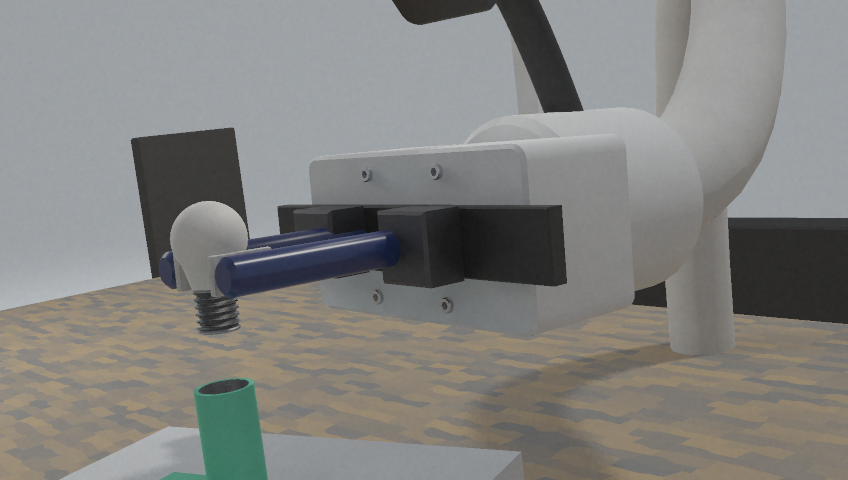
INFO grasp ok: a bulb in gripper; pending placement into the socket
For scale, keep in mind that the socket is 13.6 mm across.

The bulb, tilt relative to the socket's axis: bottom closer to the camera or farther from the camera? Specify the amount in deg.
0°
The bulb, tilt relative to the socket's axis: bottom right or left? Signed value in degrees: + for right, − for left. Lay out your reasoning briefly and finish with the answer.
Bottom at (219, 330)
30 mm back along its center line: (207, 219)
If it were straight, that would be at (203, 220)
The difference has a component of 4.0 px right
At about 3.86 px/mm, that's 4.0 / 3.86 = 1.0 mm
Its rear end leans asin(1.0 / 30) = 2° that way, so its bottom points left
Final answer: -2
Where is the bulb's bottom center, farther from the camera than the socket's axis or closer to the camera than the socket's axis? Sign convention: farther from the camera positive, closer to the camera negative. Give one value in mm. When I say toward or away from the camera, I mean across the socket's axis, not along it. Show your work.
Bottom at (219, 330), socket at (223, 386)
Gap along the axis ≈ 15.4 mm
Pushed straight in, it lands at (227, 385)
Its miss has a component of 0.4 px farther from the camera
Scale that way ≈ 0.92 px/mm
Offset = 0.4 / 0.92 = 0.4 mm
Final answer: 0.4
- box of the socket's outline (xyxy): [198, 379, 248, 394]
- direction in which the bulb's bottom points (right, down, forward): [0.08, 0.99, 0.11]
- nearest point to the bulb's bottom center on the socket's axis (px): (215, 331)
